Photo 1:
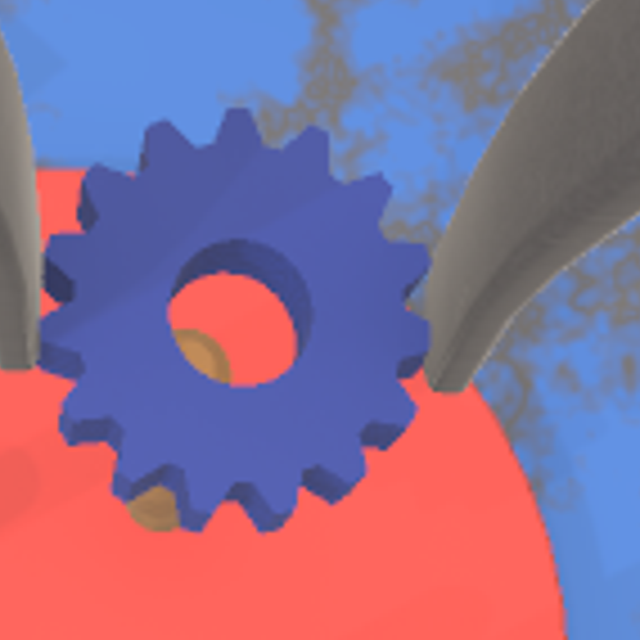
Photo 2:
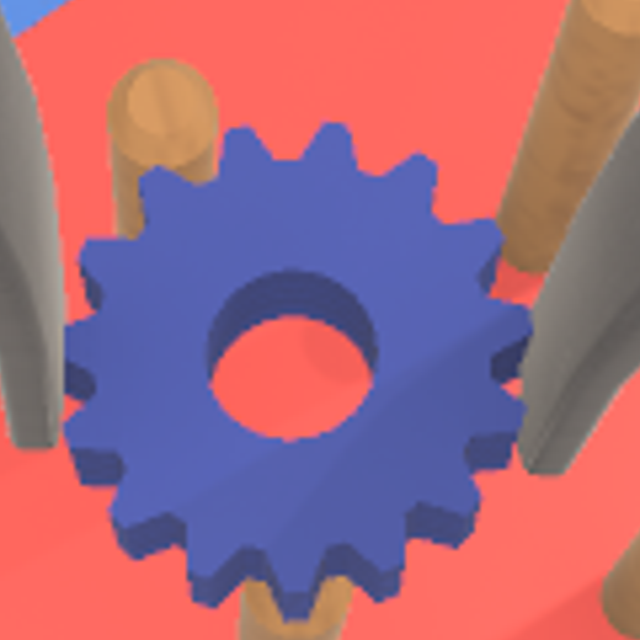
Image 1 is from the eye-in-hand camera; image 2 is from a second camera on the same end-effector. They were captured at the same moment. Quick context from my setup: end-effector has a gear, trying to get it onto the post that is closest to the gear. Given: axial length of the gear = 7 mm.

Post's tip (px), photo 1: (185, 368)
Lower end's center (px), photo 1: (227, 343)
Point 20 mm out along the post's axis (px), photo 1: (200, 290)
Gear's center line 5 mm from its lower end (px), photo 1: (236, 322)
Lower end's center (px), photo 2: (291, 397)
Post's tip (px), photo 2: (299, 575)
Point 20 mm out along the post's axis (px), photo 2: (315, 497)
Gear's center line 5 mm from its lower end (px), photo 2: (291, 368)
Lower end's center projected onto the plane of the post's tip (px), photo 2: (276, 505)
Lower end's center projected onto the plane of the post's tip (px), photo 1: (205, 428)

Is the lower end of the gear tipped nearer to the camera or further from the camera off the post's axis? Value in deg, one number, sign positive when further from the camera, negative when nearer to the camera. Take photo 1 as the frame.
0

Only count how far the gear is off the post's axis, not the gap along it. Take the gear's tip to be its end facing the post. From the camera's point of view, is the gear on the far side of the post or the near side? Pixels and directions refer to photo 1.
The near side

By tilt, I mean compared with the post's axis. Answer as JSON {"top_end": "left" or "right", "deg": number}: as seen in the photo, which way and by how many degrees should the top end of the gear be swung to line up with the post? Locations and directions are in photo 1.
{"top_end": "left", "deg": 4}

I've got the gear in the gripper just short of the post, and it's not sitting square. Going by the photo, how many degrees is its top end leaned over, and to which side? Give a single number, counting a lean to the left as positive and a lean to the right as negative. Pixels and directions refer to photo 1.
-4°

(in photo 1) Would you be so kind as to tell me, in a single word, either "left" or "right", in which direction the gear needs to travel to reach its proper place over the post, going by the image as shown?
left

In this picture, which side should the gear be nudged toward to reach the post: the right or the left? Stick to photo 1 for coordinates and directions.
It should be nudged toward the left.
